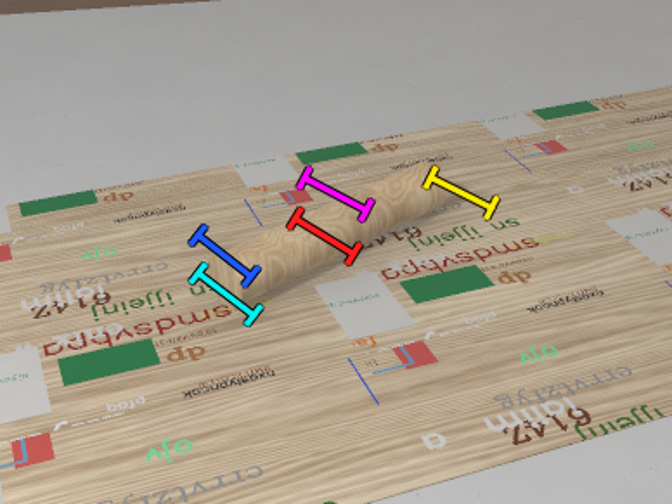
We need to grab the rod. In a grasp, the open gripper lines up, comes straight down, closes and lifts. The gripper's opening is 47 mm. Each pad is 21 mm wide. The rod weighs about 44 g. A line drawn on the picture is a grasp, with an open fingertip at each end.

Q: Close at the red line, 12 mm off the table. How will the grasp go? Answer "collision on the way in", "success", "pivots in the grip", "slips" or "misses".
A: success
